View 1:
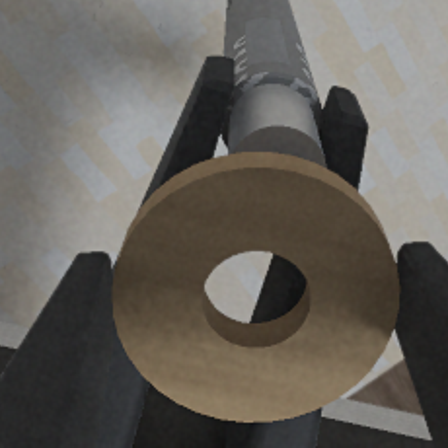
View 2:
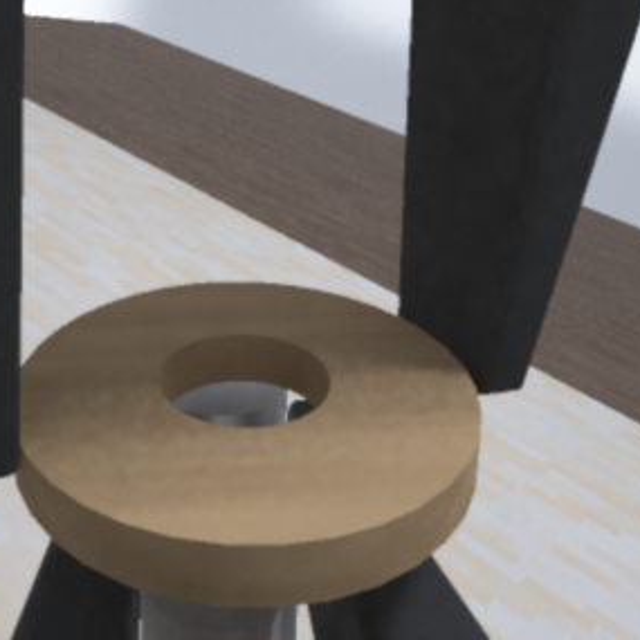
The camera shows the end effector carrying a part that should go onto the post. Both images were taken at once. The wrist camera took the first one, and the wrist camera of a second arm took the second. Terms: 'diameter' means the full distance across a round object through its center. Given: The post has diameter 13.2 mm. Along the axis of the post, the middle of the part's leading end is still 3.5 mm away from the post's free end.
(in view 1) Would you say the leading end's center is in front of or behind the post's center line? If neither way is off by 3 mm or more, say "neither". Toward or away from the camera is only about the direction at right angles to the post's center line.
behind

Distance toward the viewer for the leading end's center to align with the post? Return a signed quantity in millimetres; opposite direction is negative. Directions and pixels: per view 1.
13

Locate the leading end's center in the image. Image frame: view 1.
(255, 277)

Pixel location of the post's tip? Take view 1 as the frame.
(277, 171)

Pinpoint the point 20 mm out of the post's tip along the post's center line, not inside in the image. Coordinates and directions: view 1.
(287, 262)

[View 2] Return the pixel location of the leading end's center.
(243, 427)

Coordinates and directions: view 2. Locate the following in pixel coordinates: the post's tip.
(220, 376)

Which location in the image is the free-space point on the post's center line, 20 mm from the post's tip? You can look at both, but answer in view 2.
(222, 183)

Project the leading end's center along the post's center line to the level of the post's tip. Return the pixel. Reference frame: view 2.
(242, 465)

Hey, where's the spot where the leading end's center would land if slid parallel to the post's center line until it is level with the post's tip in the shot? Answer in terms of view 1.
(254, 261)
